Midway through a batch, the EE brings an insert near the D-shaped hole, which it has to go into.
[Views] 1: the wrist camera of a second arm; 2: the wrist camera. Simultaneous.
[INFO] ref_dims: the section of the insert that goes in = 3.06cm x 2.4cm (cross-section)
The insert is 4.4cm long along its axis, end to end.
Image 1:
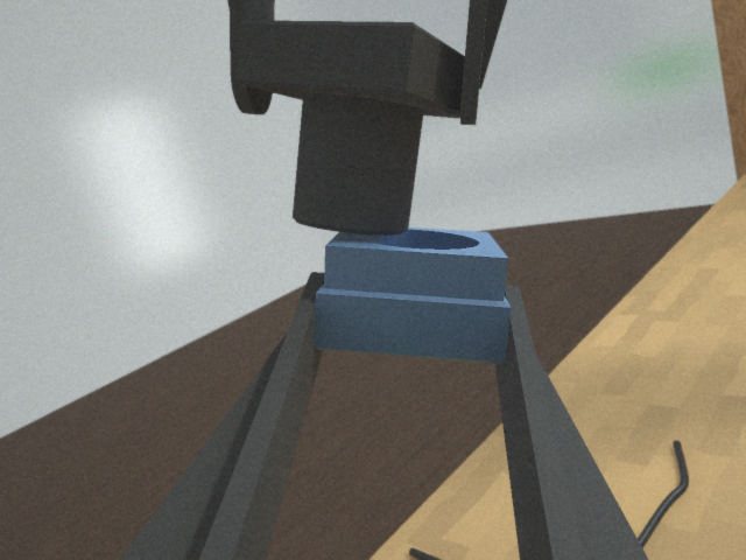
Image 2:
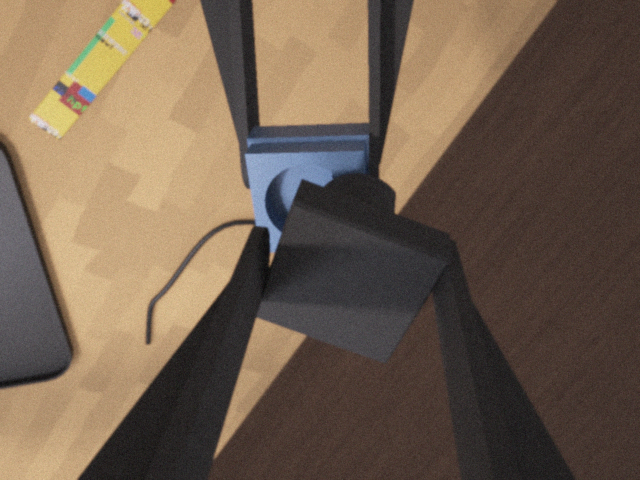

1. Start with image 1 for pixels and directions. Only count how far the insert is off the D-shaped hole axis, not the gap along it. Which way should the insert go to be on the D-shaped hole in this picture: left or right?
right
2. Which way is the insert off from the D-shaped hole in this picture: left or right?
left
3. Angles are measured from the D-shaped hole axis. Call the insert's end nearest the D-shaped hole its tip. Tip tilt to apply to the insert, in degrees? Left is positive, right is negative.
-4°
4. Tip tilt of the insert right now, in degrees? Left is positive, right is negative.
+4°
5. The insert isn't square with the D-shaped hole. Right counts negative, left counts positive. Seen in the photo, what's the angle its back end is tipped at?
-4°
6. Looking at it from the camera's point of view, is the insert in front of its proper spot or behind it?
behind
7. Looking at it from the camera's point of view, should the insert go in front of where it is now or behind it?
front
